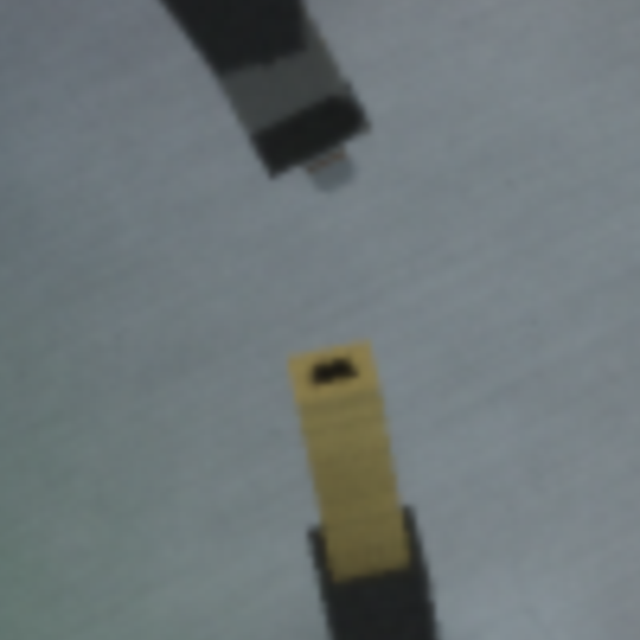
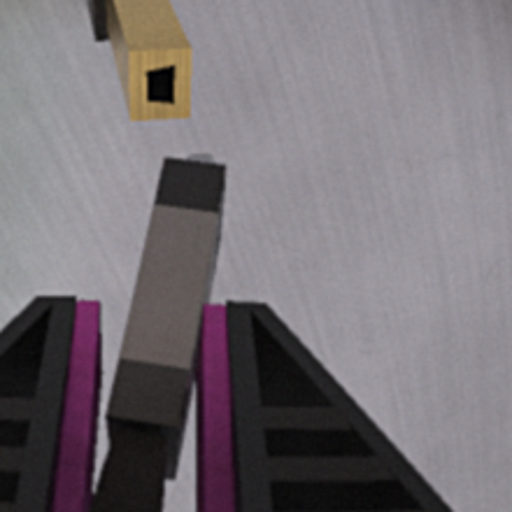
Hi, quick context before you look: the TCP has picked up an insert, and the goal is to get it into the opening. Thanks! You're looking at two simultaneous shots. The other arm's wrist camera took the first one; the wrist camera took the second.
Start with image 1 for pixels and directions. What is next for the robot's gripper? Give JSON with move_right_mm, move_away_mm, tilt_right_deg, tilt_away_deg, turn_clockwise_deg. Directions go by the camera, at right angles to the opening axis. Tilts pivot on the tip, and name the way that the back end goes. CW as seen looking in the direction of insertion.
{"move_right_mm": -4.5, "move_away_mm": -0.3, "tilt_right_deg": 18, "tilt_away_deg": -18, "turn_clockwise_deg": 0}
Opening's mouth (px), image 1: (332, 370)
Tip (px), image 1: (340, 185)
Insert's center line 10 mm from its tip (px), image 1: (298, 108)
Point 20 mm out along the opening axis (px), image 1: (308, 243)
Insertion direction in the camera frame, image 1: [0.08, 0.54, 0.84]
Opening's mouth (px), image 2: (160, 85)
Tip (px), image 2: (201, 163)
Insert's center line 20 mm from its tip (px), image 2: (166, 339)
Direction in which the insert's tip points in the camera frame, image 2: [0.21, -0.78, 0.58]
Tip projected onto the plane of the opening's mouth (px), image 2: (160, 53)
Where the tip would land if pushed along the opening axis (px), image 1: (370, 362)
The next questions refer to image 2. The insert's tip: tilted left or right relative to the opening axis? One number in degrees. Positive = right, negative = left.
22.2
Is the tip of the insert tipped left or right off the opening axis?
Right
